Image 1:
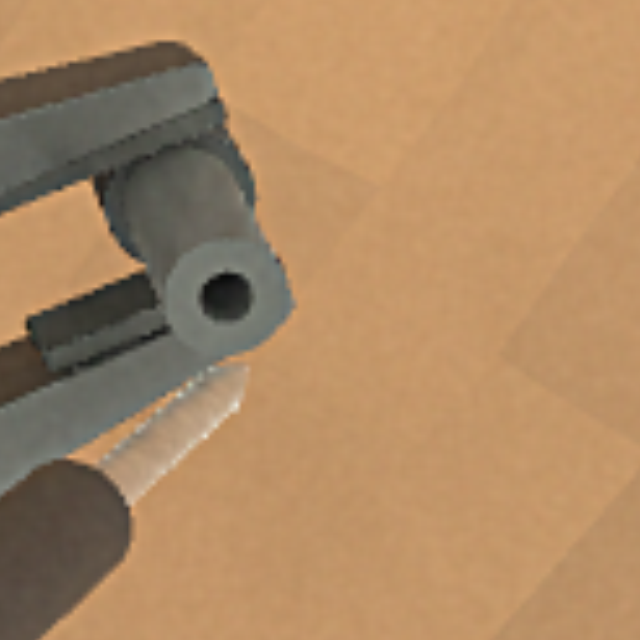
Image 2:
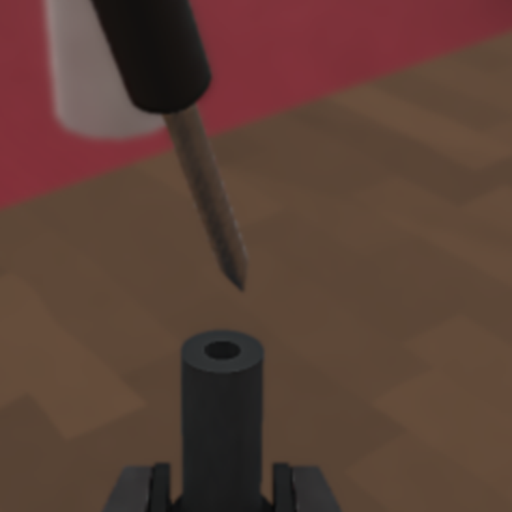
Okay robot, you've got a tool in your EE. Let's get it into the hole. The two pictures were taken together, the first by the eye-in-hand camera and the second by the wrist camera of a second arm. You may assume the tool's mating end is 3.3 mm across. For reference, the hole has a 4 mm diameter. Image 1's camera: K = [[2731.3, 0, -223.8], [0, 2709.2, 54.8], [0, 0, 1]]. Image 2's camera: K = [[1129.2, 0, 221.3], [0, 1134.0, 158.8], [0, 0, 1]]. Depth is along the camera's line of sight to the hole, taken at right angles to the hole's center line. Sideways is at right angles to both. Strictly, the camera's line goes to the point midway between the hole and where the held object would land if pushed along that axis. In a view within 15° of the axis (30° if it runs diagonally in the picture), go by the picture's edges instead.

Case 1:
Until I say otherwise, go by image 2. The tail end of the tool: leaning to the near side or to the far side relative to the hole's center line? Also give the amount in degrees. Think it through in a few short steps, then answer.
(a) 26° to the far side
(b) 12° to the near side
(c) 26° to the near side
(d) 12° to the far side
If it were straight, the tool would be seen about 63° from end-on
It's seen about 37° from end-on
Its tail end leans 63 - 37 = 26° to the near side, so its tip points to the far side
So: c
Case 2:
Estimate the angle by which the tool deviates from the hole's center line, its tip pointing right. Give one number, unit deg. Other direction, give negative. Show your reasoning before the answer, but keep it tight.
Tip at [243, 290]
30 mm back along its center line: [172, 89]
If it were straight, that would be at [245, 10]
The difference has a component of 70.5 px left
At about 10.97 px/mm, that's 70.5 / 10.97 = 6.4 mm
Its tail end leans asin(6.4 / 30) = 12° that way, so its tip points right
So: 12
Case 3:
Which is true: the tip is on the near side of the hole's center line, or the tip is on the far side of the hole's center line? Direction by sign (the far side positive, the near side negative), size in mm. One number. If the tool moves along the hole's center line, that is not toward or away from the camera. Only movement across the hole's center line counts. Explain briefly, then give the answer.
Image 2: tip at [243, 290], hole at [222, 350]
Image 1: tip at [245, 367], hole at [226, 297]
Let g be the gap along the axis, d the offset away from image 2's camera, and s the offset to the right in image 2
s ≈ 2.2 mm
In image 2 it looks 6.2 mm out along the axis: 0.86 g + 0.5 d - 0.01 s = 6.2
In image 1 it looks -0.9 mm across the axis (right is positive): 1.0 d - 0.09 s = -0.9
Solving: g = 7.6 mm, d = -0.7 mm
So: -0.7
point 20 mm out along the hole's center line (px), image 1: [279, 408]
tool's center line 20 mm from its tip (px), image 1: [140, 460]
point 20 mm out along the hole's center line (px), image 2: [222, 178]
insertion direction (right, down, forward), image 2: [0.00, 0.94, 0.35]
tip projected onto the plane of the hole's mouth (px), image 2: [242, 353]
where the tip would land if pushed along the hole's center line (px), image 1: [226, 327]
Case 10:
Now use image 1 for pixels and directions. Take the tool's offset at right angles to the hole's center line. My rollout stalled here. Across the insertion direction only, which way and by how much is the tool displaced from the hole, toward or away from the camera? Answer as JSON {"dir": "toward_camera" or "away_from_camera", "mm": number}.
{"dir": "away_from_camera", "mm": 2.1}
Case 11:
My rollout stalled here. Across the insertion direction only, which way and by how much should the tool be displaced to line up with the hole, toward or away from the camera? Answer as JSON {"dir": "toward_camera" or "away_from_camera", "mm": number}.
{"dir": "toward_camera", "mm": 2.1}
